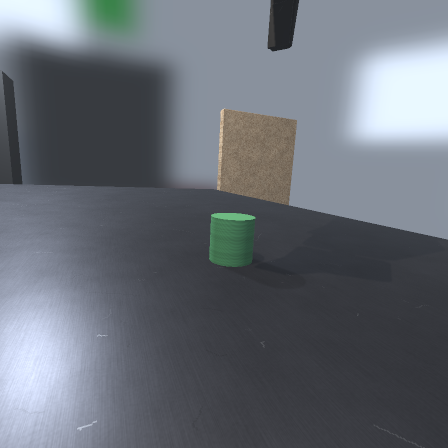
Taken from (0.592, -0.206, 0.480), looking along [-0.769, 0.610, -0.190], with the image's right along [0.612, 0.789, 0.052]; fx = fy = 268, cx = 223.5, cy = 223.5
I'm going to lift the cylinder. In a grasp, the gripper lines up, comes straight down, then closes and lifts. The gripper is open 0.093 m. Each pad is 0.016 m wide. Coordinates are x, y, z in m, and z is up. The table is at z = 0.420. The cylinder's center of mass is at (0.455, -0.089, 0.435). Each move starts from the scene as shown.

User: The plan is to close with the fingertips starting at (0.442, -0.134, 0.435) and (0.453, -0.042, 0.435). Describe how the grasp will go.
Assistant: It's held firmly, and lifts cleanly.

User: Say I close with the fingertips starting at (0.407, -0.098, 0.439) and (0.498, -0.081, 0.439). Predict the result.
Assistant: It's held firmly, and lifts cleanly.

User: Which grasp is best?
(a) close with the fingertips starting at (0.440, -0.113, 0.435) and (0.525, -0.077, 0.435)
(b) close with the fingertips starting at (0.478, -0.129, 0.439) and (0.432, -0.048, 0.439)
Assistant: (b)

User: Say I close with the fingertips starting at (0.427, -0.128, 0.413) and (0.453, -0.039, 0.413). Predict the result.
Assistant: A finger hits the table on the way in.

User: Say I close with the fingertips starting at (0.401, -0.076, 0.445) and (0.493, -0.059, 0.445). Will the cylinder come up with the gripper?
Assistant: No

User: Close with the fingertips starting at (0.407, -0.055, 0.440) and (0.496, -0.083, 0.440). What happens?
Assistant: A finger catches its edge, and pushes it aside.

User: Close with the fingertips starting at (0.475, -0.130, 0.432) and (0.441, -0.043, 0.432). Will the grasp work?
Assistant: Yes

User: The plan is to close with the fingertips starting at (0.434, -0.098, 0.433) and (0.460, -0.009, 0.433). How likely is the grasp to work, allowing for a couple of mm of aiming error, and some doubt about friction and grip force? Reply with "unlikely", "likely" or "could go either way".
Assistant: unlikely

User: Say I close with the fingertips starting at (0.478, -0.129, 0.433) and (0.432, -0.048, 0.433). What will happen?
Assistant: It's held firmly, and lifts cleanly.
